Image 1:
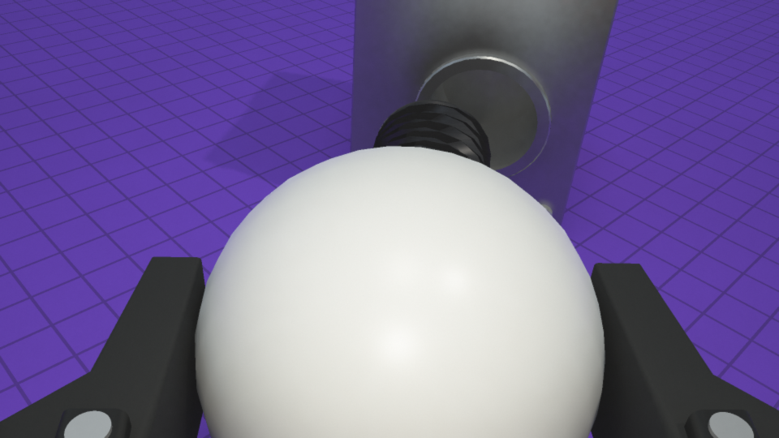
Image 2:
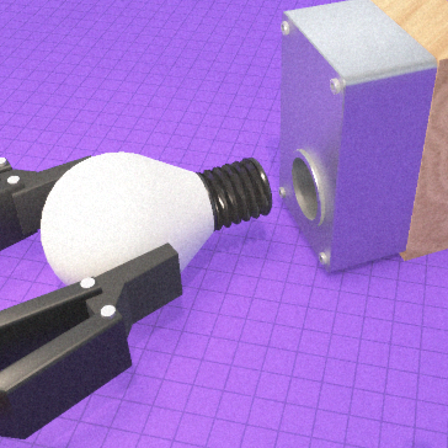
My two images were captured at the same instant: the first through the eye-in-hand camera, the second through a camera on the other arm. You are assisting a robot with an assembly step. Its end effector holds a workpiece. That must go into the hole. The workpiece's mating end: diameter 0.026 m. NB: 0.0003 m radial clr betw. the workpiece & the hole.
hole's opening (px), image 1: [480, 122]
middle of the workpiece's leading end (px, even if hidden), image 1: [432, 150]
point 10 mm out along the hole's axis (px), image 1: [475, 142]
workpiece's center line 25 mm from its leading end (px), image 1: [421, 213]
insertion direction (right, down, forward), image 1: [0.22, -0.55, 0.80]
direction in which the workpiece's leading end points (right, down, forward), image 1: [0.13, -0.56, 0.82]
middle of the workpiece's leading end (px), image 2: [259, 185]
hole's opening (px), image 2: [304, 188]
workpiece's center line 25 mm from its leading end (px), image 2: [204, 202]
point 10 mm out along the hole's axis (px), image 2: [281, 194]
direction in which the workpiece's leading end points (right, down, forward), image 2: [0.90, -0.27, 0.34]
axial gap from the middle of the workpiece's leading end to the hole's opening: 16 mm
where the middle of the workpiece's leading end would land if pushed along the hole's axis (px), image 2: [295, 176]
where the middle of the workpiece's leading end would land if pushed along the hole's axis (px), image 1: [443, 118]
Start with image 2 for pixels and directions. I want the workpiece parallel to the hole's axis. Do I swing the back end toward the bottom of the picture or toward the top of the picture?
up
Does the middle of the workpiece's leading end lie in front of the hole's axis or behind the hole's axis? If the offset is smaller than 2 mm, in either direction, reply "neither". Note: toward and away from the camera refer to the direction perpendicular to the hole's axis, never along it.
behind
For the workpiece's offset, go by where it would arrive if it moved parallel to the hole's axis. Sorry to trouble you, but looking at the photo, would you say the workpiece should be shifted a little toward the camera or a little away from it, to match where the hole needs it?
toward
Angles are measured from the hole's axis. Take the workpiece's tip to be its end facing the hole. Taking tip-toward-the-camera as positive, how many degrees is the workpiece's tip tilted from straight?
-4 degrees
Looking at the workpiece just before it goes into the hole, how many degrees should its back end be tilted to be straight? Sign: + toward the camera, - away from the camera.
-4°
